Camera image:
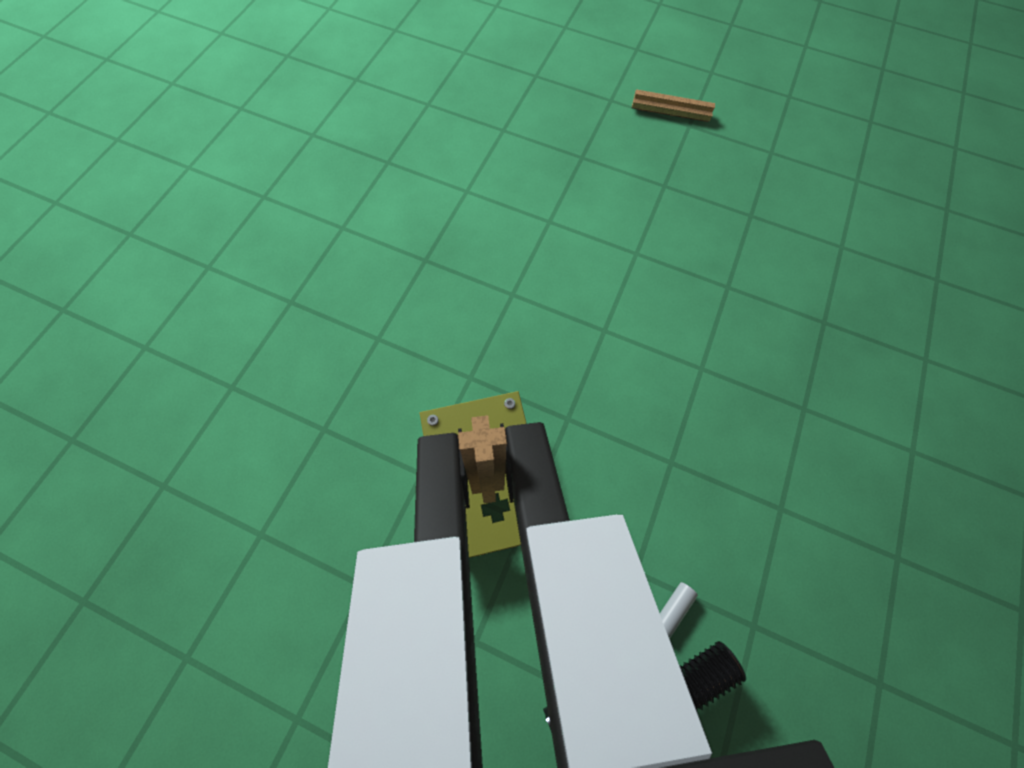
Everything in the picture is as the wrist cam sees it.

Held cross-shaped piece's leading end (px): [487, 486]
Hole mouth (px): [495, 507]
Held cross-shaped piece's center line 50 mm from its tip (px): [482, 439]
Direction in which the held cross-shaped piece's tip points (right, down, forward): [-0.02, 0.41, 0.91]

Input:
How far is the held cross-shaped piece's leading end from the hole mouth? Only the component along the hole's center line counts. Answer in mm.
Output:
Can't tell exactly when looking along the axis: about 36 to 58 mm. A side view would settle it.
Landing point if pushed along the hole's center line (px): [491, 503]
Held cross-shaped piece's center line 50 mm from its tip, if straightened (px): [480, 454]
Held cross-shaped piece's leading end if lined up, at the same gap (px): [492, 491]

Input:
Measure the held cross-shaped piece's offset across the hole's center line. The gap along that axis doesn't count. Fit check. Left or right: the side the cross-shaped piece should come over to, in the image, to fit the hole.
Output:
Right

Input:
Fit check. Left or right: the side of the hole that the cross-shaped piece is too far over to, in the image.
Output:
Left

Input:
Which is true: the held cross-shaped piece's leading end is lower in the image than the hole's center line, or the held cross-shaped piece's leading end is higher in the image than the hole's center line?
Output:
Higher

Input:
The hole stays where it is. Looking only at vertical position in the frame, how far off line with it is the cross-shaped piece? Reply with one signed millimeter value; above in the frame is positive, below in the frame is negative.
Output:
+1.8 mm

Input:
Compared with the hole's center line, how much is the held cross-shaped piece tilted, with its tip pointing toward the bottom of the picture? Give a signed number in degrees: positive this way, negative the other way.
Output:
4

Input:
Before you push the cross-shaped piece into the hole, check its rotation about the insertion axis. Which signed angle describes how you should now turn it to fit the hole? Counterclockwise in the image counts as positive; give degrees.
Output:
+5°

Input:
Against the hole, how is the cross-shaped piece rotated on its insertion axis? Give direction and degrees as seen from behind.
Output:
Clockwise 5°
